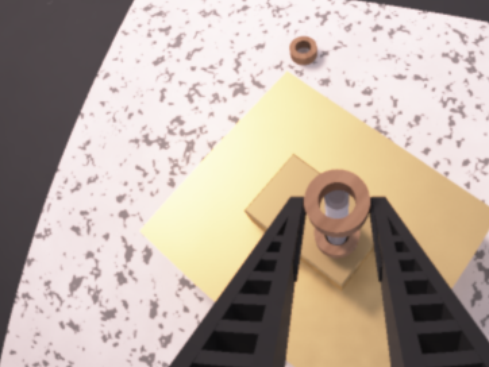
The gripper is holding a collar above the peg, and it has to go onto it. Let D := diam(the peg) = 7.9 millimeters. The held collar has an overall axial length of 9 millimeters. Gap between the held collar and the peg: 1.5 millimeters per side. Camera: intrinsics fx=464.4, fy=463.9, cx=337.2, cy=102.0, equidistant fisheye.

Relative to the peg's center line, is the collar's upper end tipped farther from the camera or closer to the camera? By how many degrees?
Closer, 1.6 deg
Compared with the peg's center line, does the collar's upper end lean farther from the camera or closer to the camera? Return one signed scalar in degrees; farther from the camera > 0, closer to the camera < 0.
-1.6
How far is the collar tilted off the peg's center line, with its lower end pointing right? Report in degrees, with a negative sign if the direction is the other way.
2.1
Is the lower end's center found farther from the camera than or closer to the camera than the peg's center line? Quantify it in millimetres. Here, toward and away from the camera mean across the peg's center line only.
Closer, 4 mm
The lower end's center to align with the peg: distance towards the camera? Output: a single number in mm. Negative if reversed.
-4
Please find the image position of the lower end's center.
(338, 207)
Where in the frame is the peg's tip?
(336, 196)
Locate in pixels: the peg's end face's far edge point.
(336, 188)
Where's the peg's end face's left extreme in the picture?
(328, 196)
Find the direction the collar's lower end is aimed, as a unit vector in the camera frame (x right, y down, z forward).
[0.04, 0.45, 0.89]
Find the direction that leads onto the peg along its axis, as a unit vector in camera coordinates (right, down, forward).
[0.00, 0.48, 0.88]
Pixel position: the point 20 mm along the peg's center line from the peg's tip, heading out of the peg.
(336, 174)
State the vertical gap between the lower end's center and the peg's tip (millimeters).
1 mm
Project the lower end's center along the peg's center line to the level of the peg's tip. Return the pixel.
(338, 207)
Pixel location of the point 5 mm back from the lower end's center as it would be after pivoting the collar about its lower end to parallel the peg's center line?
(338, 202)
